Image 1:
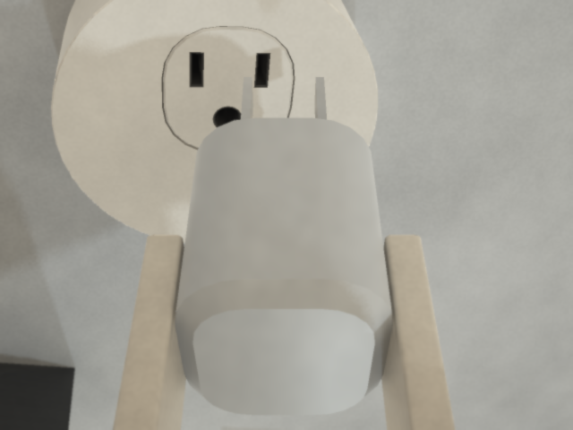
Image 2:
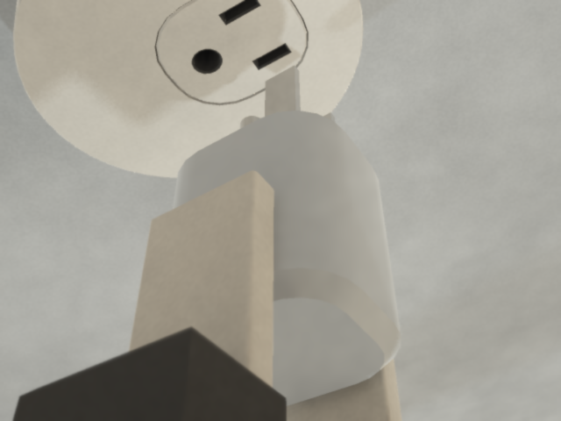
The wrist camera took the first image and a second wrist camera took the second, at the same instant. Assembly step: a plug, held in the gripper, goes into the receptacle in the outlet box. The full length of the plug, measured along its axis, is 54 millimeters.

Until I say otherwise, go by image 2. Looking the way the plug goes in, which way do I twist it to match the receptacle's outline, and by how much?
Clockwise, 6°
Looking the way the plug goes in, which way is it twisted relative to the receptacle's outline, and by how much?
Counterclockwise, 6°
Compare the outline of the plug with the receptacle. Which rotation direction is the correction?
Clockwise
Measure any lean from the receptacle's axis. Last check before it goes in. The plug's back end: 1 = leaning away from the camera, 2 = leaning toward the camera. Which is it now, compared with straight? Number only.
2
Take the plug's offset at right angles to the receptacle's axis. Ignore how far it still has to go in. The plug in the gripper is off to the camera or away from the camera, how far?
Away from the camera, 7.8 mm.
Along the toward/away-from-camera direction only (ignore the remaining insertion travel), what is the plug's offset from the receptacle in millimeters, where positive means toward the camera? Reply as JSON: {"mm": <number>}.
{"mm": -7.8}
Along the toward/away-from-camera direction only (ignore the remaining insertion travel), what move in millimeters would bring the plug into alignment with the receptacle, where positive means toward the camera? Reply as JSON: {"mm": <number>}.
{"mm": 7.8}
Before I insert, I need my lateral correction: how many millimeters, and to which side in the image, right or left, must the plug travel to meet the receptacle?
5.5 mm, left
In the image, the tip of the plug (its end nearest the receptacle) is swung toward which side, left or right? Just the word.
right
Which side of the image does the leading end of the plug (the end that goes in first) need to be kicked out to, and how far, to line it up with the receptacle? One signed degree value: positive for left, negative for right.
9°
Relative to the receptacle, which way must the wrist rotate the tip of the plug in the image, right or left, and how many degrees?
Left, 9 degrees
